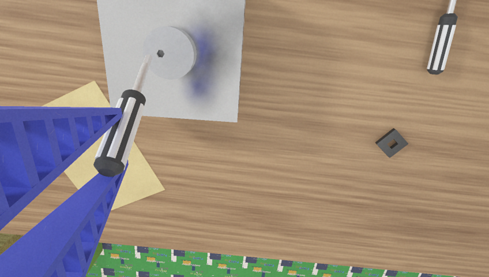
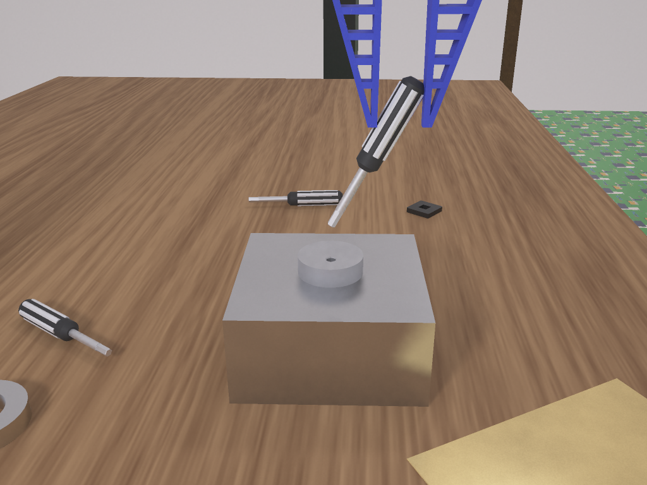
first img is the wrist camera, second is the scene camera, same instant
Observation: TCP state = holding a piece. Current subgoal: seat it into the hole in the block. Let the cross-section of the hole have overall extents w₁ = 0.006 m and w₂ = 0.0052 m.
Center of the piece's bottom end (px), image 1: [149, 57]
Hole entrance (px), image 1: [160, 53]
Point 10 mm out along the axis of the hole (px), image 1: [156, 55]
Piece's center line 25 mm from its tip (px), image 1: [140, 80]
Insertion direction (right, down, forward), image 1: [0.01, -0.39, 0.92]
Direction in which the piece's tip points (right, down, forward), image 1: [0.00, -0.79, 0.62]
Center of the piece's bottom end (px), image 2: [330, 225]
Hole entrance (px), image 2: [331, 259]
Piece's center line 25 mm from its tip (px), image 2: [352, 189]
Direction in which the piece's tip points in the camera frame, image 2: [-0.48, 0.81, 0.35]
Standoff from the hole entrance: 0.0227 m
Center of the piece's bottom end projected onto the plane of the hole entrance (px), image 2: [330, 260]
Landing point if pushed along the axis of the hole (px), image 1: [158, 53]
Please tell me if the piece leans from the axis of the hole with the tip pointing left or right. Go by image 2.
Left
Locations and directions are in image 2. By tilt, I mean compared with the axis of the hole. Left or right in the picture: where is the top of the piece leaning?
Right
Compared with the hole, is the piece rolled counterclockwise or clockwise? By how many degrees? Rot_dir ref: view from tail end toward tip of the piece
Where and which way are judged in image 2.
Can't tell exactly from this view: probably between 5° clockwise and 29° counterclockwise. A closer look or another angle would help.
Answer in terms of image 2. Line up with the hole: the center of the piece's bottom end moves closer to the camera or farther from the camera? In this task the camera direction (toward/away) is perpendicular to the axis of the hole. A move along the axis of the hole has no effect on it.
Farther
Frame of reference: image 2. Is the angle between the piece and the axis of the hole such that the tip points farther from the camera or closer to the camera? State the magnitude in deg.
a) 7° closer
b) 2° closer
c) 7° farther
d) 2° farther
b
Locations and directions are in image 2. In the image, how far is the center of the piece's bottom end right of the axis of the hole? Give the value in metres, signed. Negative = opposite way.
0.0000
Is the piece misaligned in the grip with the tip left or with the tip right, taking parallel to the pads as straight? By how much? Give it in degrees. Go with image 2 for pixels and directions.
29° left
